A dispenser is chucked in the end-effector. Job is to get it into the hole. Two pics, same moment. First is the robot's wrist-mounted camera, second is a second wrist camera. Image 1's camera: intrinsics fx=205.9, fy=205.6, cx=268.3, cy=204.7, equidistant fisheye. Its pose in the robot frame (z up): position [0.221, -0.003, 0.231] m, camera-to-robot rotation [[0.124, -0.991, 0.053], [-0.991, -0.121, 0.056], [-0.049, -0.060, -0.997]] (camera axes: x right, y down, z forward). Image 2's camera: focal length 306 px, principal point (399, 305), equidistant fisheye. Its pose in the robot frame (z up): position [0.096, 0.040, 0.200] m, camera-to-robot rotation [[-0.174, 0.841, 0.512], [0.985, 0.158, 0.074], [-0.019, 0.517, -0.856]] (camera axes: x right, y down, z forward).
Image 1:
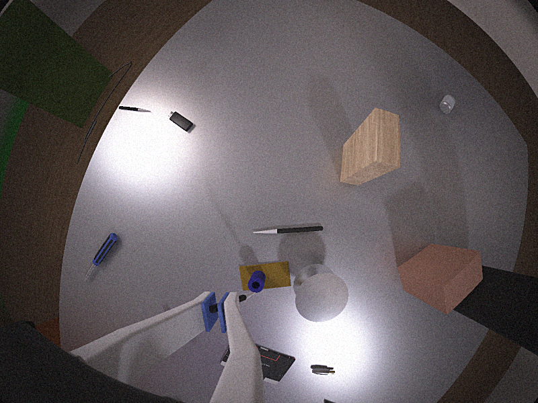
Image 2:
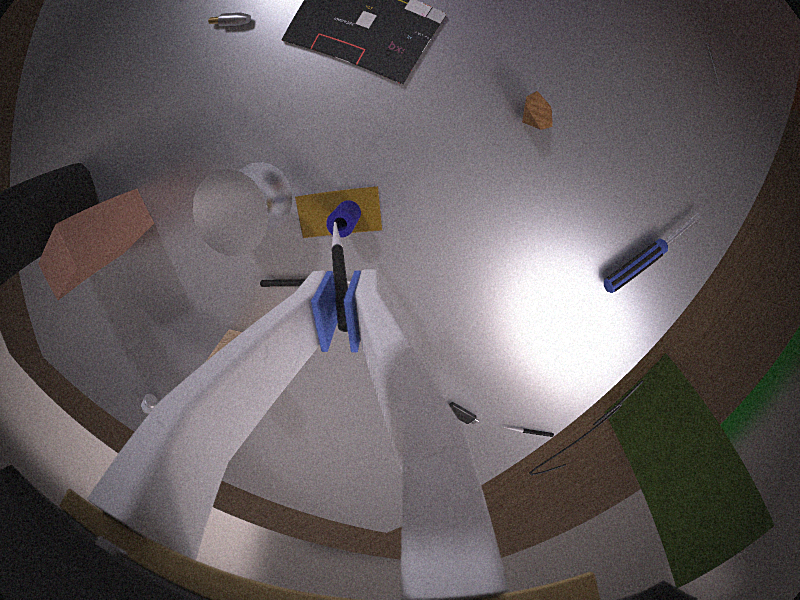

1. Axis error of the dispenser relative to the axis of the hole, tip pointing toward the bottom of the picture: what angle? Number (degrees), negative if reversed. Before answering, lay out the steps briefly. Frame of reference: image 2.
Tip at (335, 222)
50 mm back along its center line: (340, 278)
If it were straight, that would be at (308, 258)
The difference has a component of 23.5 px toward the bottom of the picture
At about 2.3 px/mm, that's 23.5 / 2.3 = 10.2 mm
Its back end leans asin(10.2 / 50) = 12° that way, so its tip points toward the top of the picture
Answer: -12
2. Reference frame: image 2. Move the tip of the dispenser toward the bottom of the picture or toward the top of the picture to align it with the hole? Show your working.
Tip at (335, 222), hole at (340, 224)
Gap along the axis ≈ 10.9 mm
Pushed straight in, it lands at (339, 217)
Its miss has a component of 6.7 px toward the top of the picture
Scale that way ≈ 1.67 px/mm
Offset = 6.7 / 1.67 = 4.0 mm
Answer: Down
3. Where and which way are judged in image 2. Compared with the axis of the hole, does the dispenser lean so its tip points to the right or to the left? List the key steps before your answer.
Tip at (335, 222)
50 mm back along its center line: (340, 278)
If it were straight, that would be at (308, 258)
The difference has a component of 27.7 px to the right
At about 2.41 px/mm, that's 27.7 / 2.41 = 11.5 mm
Its back end leans asin(11.5 / 50) = 13° that way, so its tip points to the left
Answer: Left
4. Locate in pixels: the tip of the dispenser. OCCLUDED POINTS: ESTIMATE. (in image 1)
(255, 292)
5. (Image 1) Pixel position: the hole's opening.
(255, 285)
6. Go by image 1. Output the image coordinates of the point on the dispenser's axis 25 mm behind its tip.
(244, 296)
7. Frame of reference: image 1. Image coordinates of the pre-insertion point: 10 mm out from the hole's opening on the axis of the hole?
(254, 288)
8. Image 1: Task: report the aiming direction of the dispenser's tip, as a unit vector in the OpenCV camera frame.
[0.29, 0.25, 0.93]
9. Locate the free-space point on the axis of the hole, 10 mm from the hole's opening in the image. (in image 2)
(336, 229)
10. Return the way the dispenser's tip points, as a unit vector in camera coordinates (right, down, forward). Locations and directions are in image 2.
[-0.21, -0.67, 0.71]
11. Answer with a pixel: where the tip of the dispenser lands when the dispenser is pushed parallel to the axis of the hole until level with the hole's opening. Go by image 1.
(256, 288)
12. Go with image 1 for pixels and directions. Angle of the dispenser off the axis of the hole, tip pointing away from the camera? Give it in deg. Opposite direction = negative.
7
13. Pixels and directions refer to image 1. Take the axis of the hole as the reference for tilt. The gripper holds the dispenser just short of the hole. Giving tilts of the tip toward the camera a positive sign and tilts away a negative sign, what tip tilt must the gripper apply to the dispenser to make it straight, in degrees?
+7°
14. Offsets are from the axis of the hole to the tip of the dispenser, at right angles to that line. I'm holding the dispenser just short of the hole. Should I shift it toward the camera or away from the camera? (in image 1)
I should shift it toward the camera.
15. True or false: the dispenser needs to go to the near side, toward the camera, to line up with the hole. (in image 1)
True
